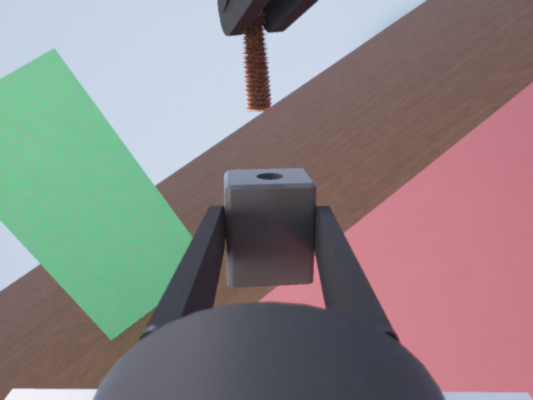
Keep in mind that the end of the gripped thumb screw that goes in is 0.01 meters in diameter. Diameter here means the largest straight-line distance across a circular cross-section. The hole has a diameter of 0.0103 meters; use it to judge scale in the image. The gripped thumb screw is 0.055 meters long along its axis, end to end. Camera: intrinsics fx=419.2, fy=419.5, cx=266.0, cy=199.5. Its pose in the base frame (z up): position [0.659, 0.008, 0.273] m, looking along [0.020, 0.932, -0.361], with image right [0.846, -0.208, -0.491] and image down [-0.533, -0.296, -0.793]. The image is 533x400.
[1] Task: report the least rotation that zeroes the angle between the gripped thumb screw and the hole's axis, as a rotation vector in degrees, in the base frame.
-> [-3, 5, 2]
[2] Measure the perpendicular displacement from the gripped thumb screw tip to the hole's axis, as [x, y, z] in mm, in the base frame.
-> [1.9, -8.1, -1.1]
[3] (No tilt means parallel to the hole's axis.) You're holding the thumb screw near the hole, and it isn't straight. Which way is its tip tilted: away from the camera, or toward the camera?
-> away
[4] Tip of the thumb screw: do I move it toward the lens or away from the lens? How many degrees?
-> Toward the lens, 5°
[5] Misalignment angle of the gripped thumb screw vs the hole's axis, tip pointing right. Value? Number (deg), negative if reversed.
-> +4
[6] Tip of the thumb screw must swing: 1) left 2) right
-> 1
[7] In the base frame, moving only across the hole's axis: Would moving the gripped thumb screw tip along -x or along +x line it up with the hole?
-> +x
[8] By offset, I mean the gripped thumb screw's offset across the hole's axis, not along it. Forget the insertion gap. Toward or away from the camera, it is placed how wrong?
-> Too far away from the camera
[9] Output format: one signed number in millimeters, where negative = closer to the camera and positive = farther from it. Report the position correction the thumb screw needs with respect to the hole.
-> -7.5
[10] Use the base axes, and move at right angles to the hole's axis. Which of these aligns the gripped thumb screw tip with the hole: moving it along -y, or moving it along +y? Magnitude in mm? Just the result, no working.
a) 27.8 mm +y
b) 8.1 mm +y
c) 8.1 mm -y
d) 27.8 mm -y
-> c
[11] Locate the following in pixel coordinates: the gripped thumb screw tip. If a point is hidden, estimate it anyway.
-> (259, 109)
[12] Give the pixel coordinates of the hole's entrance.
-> (269, 176)
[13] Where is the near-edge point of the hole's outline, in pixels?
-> (270, 179)
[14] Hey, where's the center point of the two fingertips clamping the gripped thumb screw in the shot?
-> (246, 15)
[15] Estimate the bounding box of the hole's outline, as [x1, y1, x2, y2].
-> [256, 173, 283, 179]
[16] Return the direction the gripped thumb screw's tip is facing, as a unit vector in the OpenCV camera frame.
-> [0.07, 0.92, 0.38]
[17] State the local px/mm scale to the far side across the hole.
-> 0.7
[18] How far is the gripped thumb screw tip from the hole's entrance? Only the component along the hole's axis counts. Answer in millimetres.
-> 23.9 mm
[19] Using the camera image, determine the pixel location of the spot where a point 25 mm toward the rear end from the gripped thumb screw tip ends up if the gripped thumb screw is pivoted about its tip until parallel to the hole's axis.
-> (258, 37)
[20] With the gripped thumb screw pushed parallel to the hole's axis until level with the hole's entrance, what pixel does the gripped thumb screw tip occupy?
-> (259, 171)
